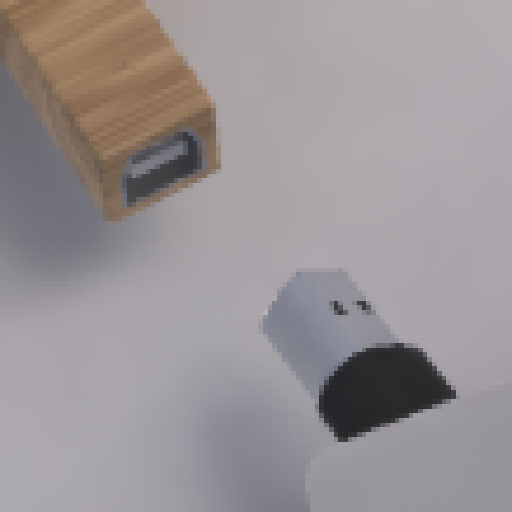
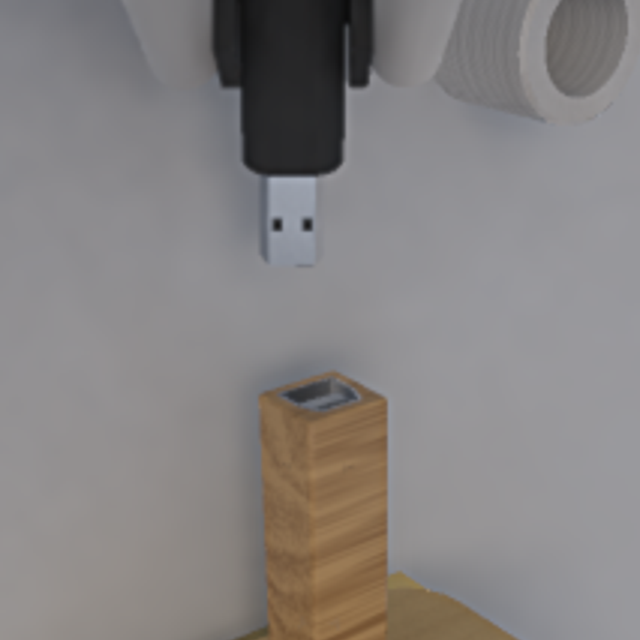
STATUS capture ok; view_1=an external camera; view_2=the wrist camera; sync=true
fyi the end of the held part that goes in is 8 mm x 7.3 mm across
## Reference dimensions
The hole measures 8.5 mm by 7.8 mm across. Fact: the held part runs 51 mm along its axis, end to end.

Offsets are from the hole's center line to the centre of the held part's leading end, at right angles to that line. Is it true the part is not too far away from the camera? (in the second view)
Yes

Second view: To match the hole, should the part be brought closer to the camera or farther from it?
Farther

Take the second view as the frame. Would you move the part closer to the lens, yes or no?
No

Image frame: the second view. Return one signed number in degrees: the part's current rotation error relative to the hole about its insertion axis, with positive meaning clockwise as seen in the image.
36

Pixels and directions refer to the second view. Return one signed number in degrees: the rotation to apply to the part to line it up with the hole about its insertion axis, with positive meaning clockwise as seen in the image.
-36

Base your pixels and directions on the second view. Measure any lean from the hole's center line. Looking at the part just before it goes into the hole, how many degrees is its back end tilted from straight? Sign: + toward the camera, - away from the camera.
+5°

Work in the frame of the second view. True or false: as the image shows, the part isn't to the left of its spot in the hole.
False

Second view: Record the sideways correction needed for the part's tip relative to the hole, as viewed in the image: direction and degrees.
Right, 2°

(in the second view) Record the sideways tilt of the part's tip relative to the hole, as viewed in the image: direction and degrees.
Left, 2°
